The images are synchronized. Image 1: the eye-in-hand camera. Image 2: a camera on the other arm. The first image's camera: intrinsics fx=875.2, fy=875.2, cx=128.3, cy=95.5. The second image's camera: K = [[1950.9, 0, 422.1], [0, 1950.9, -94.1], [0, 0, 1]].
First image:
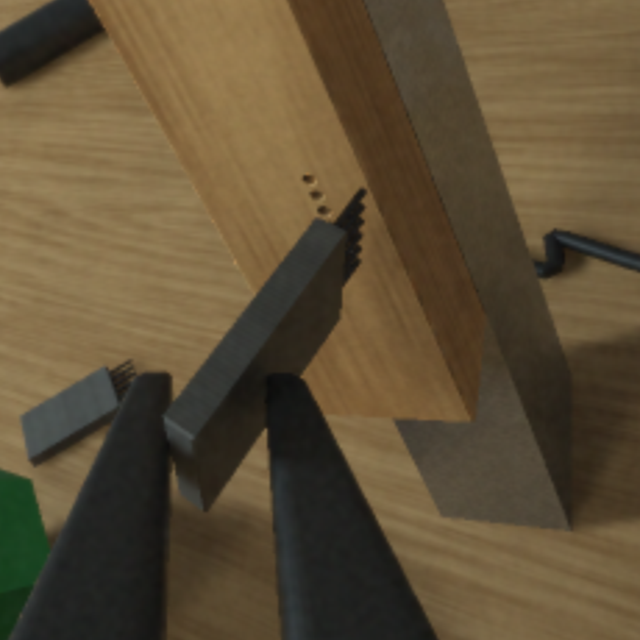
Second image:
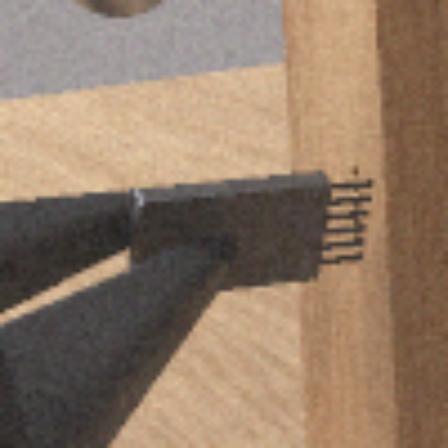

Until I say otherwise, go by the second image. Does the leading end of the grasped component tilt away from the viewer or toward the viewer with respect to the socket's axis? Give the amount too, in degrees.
toward, 17 degrees
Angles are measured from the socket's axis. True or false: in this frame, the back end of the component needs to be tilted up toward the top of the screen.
False
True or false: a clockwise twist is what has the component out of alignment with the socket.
True
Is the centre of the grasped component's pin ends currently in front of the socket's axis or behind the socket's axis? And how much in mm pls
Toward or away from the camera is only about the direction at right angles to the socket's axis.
in front, 4.2 mm
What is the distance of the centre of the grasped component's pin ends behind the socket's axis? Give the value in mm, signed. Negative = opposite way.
-4.2
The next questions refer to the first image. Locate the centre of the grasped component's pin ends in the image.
[360, 226]
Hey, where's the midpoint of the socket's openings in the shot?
[328, 219]
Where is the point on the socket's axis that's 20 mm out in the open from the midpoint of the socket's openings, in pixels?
[289, 355]
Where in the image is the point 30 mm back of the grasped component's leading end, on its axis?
[211, 432]
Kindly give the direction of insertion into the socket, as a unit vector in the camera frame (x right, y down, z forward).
[0.36, -0.61, 0.71]
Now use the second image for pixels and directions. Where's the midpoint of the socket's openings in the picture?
[357, 214]
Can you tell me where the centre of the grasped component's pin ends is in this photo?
[366, 220]
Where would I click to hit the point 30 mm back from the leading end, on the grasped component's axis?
[164, 242]
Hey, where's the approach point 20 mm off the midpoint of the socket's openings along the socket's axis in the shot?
[247, 242]
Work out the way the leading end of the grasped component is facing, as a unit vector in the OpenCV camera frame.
[0.92, -0.04, 0.40]
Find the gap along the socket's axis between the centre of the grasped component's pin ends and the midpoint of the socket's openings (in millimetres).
1.8 mm
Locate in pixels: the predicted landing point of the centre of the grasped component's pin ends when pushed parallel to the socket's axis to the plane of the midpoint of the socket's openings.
[376, 218]
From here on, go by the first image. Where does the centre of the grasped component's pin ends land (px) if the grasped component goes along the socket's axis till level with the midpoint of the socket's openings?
[363, 215]
